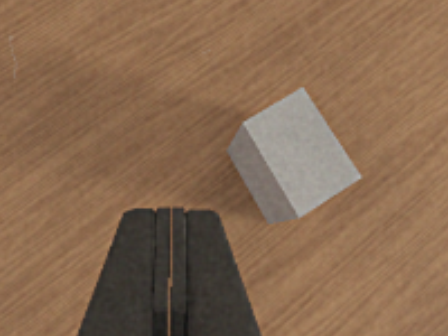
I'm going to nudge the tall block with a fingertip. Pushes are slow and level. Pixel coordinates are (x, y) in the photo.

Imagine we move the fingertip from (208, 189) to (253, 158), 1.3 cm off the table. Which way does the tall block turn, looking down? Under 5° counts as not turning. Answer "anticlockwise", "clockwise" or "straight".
clockwise
